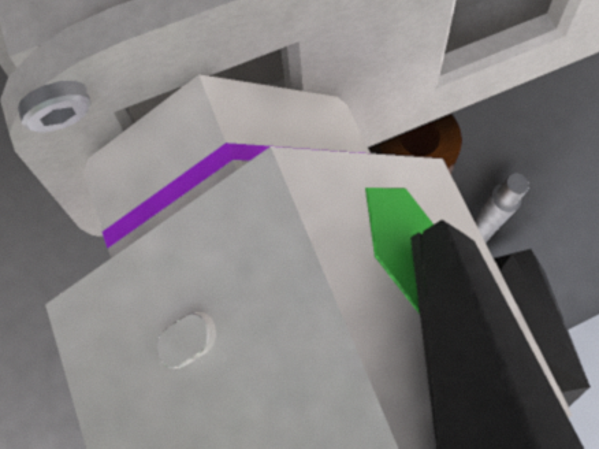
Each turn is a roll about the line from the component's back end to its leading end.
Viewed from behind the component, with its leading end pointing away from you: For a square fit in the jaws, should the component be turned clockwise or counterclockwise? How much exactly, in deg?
counterclockwise, 4°
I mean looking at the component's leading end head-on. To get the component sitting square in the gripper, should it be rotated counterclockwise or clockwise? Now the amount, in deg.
clockwise, 4°
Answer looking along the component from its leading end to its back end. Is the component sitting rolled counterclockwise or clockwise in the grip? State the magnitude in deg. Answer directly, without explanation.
counterclockwise, 4°
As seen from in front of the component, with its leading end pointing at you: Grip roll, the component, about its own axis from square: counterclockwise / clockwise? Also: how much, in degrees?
counterclockwise, 4°
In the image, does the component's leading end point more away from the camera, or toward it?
away
